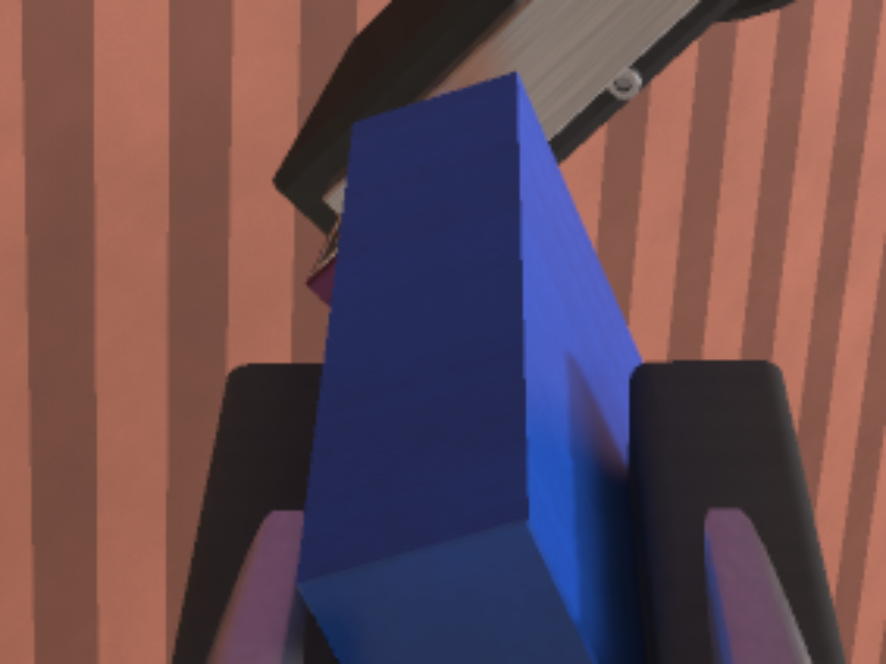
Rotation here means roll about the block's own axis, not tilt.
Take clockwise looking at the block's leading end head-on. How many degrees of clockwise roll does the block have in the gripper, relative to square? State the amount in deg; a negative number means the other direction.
20
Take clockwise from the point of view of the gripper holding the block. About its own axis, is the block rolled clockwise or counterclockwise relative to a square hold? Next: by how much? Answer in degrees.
20° counterclockwise
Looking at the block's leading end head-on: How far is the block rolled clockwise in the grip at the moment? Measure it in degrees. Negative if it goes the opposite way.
20
